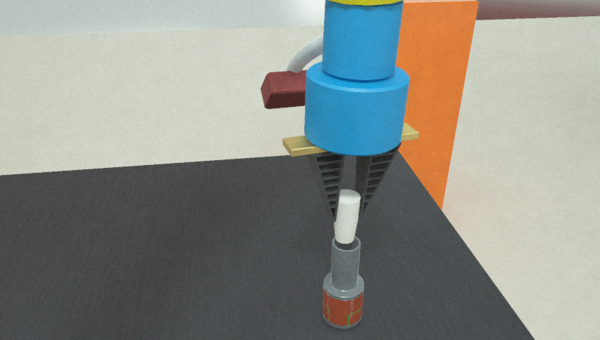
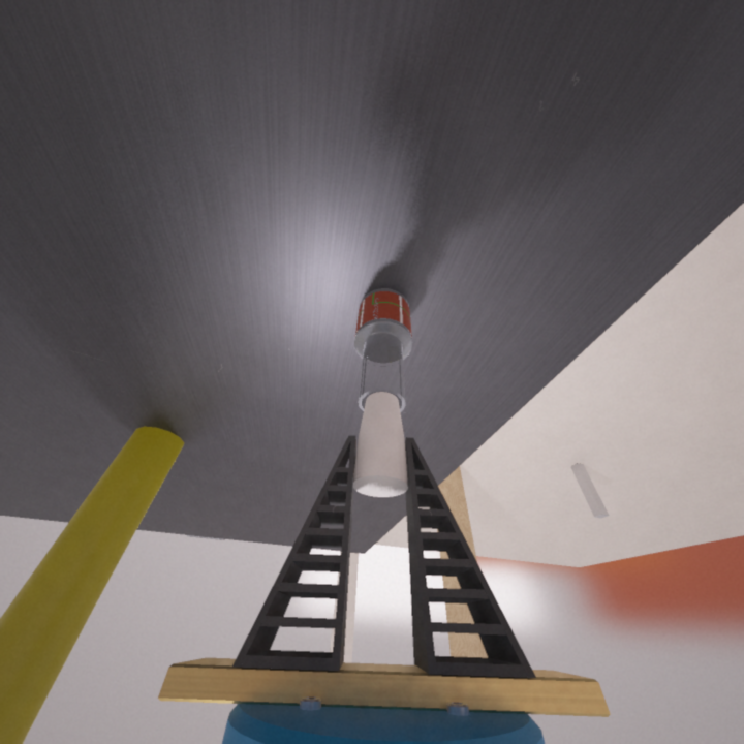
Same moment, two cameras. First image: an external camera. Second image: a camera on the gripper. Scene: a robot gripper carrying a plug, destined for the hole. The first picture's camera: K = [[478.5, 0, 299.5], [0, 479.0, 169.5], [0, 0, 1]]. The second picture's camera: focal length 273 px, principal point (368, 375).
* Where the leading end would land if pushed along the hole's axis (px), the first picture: (344, 239)

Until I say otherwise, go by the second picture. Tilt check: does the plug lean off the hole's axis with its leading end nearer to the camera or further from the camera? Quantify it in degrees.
0°
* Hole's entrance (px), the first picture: (346, 242)
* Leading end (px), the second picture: (382, 402)
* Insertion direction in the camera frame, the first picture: [0.00, 0.87, 0.49]
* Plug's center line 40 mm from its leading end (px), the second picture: (380, 480)
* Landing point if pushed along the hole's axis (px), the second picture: (382, 399)

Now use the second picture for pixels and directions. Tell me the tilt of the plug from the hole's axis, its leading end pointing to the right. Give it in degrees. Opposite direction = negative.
0
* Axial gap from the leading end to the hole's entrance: 2 mm
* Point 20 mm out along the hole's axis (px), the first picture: (347, 223)
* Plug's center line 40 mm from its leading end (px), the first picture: (346, 199)

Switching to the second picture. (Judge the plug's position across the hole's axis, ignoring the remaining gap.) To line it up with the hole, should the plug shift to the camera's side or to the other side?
the other side

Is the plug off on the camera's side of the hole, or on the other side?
the camera's side
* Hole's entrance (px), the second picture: (381, 404)
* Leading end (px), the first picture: (344, 237)

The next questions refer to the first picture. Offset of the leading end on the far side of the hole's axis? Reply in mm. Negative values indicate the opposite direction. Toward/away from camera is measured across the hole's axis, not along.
4

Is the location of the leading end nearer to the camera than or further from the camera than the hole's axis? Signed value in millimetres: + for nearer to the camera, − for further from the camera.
-4
